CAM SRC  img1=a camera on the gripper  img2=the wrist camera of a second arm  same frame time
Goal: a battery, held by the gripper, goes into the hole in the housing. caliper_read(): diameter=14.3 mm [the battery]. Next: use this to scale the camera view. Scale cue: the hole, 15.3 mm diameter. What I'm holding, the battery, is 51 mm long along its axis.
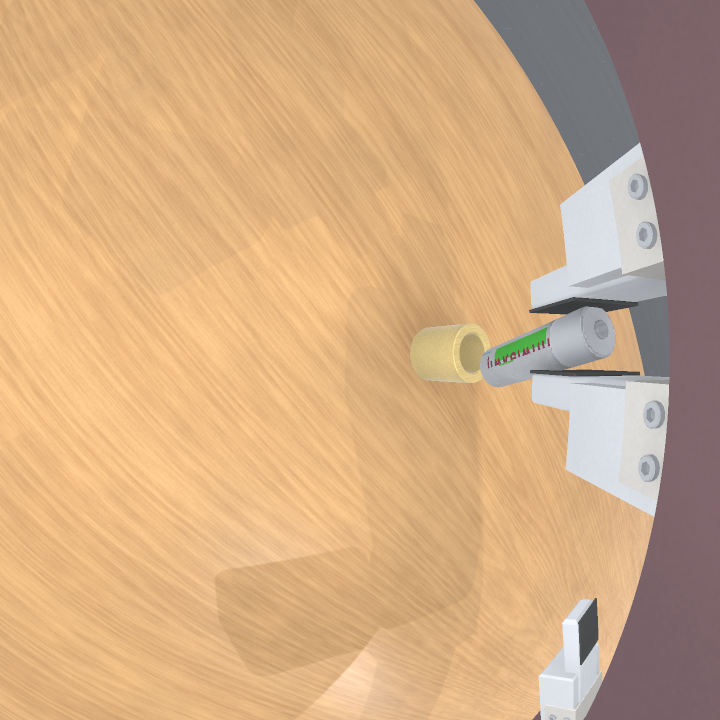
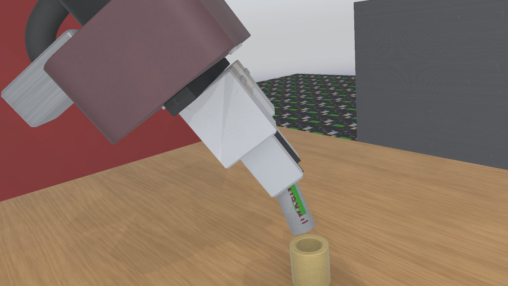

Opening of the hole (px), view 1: (473, 353)
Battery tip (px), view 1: (496, 367)
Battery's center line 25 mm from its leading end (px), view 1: (540, 352)
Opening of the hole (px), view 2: (308, 244)
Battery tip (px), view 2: (303, 229)
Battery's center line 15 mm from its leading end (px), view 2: (293, 205)
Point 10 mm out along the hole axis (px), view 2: (307, 229)
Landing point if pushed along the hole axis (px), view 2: (305, 249)
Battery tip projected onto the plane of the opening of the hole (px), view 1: (469, 367)
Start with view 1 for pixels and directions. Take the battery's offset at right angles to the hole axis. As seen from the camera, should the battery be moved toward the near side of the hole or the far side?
far
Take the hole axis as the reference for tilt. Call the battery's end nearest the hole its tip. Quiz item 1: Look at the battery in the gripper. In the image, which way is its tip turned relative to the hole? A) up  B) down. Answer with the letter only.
B
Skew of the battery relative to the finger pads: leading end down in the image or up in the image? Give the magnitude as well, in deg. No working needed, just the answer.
12° down
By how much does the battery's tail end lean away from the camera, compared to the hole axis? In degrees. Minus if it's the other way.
-18
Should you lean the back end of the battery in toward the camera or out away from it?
away
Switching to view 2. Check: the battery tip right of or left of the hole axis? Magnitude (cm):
0.23 cm left
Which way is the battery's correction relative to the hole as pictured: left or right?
Right
